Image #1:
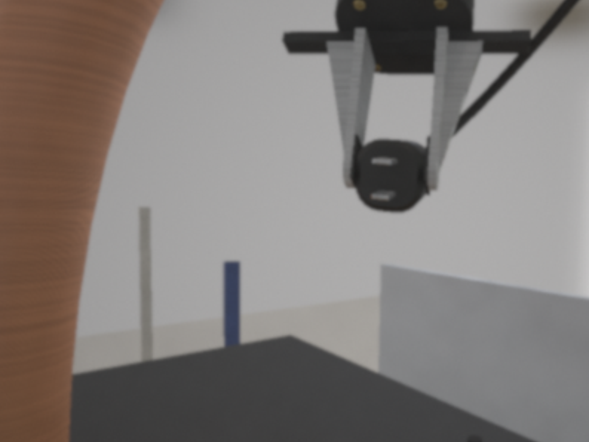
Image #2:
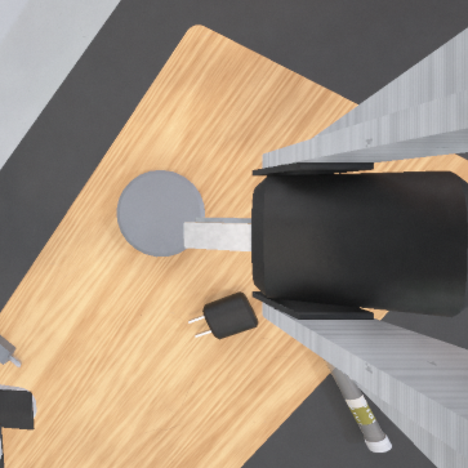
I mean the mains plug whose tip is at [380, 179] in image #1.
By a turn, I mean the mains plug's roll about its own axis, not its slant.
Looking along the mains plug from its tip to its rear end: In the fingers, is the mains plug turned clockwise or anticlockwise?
clockwise
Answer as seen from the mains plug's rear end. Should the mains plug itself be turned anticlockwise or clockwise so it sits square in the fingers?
clockwise
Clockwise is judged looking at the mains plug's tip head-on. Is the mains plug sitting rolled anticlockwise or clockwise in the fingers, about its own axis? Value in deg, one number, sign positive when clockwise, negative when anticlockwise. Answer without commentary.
4
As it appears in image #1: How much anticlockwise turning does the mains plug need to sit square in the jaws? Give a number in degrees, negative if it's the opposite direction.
4
